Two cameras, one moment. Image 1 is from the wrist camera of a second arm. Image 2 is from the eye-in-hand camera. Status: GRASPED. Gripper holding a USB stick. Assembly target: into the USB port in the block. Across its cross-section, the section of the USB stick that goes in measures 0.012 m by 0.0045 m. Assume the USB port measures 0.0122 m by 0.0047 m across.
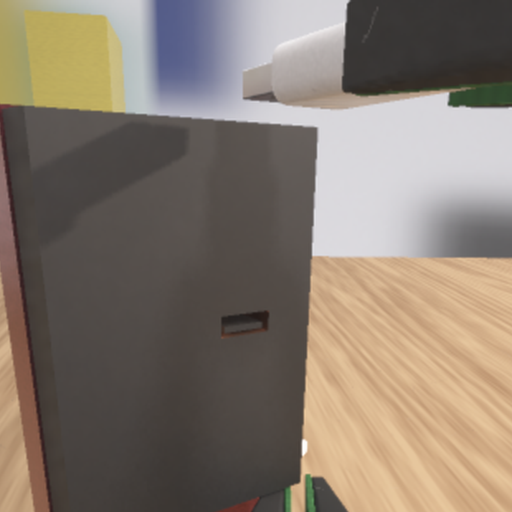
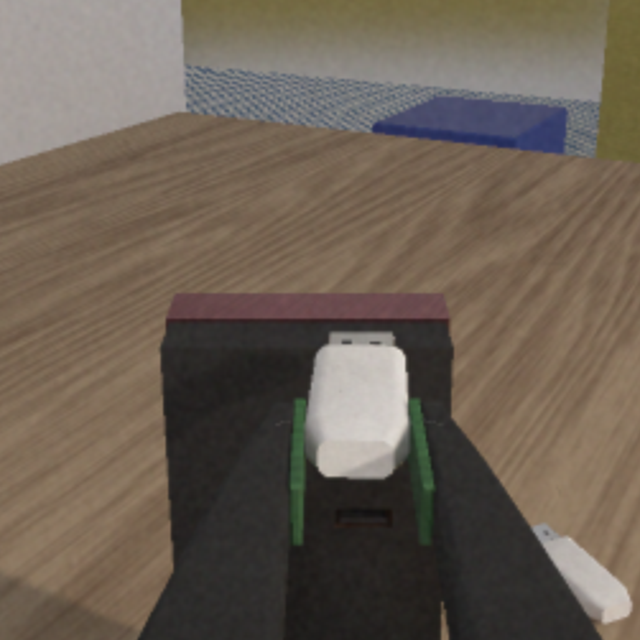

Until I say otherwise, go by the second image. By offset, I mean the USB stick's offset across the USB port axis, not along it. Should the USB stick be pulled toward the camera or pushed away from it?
pushed

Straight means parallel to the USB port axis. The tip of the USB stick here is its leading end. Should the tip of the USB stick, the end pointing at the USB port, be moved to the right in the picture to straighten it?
No

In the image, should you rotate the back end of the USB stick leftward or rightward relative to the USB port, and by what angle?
Rightward, 2°

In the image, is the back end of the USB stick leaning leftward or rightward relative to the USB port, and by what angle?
Leftward, 2°

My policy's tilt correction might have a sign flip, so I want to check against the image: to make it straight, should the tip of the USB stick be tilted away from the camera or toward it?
The tip should be tilted toward the camera.

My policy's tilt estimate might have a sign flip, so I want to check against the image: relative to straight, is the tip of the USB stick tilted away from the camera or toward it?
The tip is tilted away from the camera.

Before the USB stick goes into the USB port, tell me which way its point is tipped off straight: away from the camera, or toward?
Away
